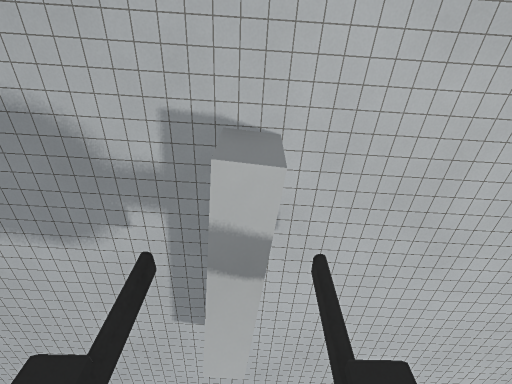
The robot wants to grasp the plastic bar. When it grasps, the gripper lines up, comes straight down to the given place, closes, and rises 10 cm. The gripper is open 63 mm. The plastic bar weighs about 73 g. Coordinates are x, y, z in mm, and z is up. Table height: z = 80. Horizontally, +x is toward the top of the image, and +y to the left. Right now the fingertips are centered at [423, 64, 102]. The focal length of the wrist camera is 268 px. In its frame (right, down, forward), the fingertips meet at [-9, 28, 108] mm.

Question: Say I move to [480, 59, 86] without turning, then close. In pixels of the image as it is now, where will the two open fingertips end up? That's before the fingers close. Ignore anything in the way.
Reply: [152, 106] and [337, 108]

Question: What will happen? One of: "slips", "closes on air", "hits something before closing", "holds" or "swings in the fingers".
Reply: closes on air
